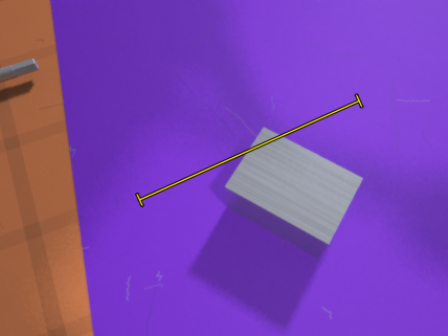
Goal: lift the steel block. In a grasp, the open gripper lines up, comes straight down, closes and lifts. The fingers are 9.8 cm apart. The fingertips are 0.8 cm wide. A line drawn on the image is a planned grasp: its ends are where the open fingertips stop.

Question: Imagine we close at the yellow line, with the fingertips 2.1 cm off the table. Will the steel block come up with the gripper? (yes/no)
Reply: no
